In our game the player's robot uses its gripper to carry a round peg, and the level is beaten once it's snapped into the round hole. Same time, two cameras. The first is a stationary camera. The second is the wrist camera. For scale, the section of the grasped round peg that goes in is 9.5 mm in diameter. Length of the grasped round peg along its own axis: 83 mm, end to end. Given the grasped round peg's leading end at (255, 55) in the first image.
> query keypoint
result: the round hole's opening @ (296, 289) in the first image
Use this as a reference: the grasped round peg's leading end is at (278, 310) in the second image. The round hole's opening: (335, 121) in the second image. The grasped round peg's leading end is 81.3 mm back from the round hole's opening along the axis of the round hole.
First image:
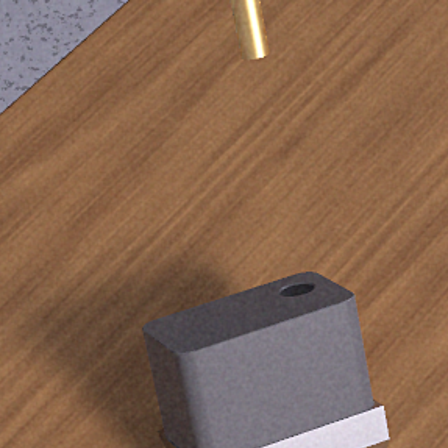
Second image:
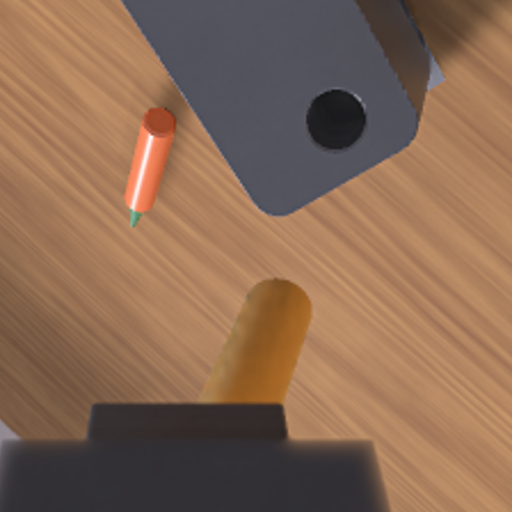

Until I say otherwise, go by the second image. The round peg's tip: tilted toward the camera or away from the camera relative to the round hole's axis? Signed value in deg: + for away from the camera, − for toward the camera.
0
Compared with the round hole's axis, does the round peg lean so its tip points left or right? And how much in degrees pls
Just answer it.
0°
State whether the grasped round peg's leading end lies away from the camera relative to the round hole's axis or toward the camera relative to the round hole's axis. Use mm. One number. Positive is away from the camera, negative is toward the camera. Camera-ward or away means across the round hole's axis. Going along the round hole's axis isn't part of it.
-1
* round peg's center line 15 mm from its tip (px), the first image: (247, 10)
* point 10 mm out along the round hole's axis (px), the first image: (291, 261)
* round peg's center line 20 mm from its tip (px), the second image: (247, 388)
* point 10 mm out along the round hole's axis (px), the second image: (328, 137)
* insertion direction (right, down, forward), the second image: [0.26, -0.58, 0.77]
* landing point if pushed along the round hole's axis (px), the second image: (352, 121)
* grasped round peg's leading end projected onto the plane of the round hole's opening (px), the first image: (298, 285)
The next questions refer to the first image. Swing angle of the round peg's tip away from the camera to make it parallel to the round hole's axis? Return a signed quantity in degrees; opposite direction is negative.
0
